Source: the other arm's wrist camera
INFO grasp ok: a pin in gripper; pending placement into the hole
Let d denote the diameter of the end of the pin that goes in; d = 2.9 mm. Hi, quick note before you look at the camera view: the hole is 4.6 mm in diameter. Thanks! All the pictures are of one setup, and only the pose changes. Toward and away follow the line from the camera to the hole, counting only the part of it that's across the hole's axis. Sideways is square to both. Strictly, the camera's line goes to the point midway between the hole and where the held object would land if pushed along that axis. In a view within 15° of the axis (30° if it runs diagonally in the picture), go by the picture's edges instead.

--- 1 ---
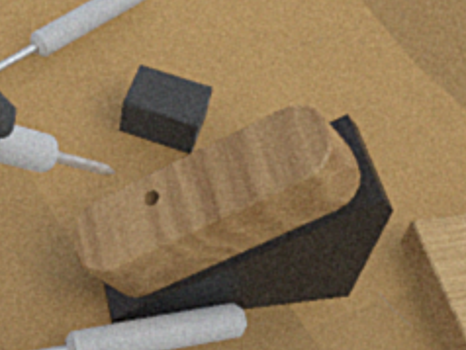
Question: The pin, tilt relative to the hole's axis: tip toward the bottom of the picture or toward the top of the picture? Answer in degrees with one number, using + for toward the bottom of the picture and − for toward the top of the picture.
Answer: -14.6
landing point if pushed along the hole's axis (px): (142, 194)

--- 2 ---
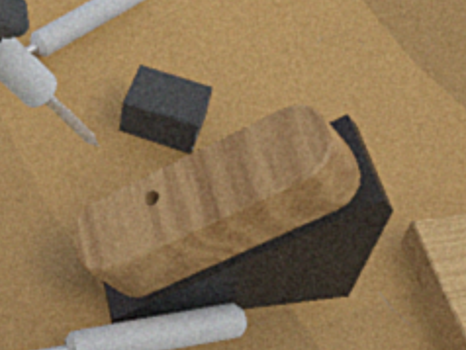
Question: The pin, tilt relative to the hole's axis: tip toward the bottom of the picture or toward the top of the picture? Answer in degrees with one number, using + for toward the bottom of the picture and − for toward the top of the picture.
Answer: 3.2
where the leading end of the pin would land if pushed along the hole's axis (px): (152, 189)

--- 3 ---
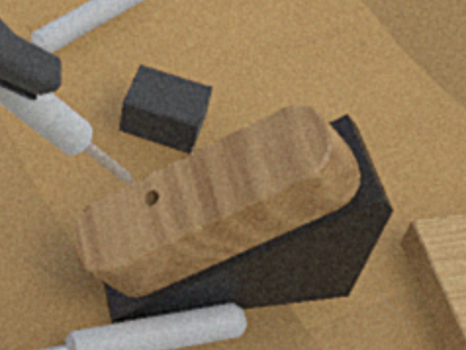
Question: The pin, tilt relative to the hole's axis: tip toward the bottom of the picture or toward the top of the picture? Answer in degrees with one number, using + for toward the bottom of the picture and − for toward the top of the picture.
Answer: 0.0
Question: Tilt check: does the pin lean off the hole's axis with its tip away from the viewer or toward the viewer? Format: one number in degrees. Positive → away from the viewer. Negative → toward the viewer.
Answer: 0.0
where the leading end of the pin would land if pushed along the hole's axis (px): (151, 197)

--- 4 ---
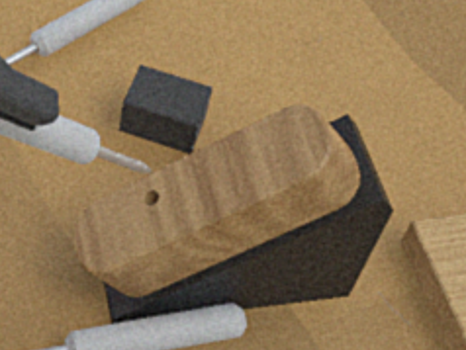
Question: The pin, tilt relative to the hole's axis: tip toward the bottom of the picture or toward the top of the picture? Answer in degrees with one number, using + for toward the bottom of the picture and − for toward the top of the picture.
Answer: -11.7
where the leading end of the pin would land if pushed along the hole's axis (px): (152, 172)

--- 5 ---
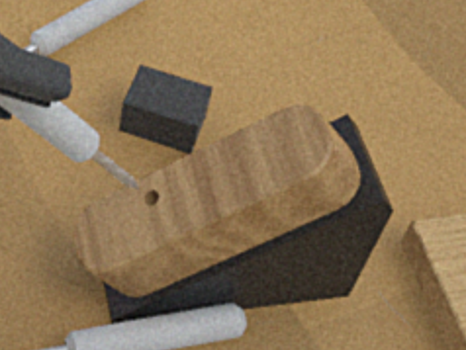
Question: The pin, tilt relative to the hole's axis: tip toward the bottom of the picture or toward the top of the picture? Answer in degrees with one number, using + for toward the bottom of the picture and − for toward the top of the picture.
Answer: 0.0
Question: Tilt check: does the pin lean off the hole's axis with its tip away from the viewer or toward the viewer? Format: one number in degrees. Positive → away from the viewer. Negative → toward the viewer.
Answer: 0.0
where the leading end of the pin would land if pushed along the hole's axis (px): (141, 190)

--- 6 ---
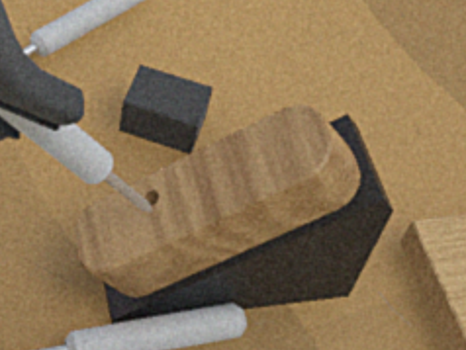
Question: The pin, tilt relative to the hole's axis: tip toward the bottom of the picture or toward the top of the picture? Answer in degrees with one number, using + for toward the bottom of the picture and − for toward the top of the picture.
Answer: 0.8
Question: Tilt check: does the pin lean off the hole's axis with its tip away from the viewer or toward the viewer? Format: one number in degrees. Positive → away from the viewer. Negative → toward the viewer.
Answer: -1.5
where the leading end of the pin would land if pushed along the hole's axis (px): (152, 212)

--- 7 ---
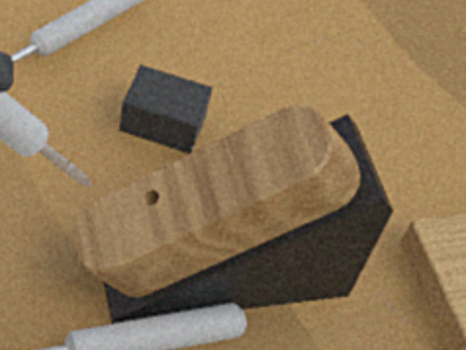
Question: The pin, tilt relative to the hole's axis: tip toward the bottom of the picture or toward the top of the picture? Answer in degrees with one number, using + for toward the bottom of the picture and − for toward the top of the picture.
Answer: 0.9
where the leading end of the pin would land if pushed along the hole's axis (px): (125, 211)

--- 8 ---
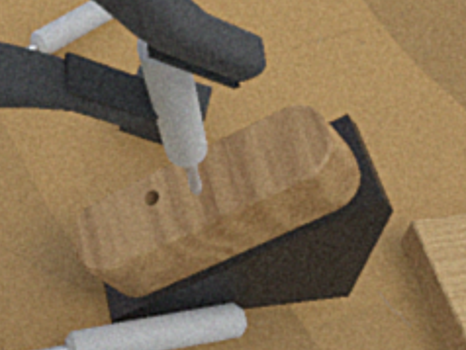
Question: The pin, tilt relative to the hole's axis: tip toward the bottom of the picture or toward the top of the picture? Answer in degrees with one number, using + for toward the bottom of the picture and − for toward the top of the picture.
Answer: 12.9
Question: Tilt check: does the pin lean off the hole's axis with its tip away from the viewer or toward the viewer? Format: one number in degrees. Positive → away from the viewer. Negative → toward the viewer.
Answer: 17.8
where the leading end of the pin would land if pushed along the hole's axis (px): (213, 208)
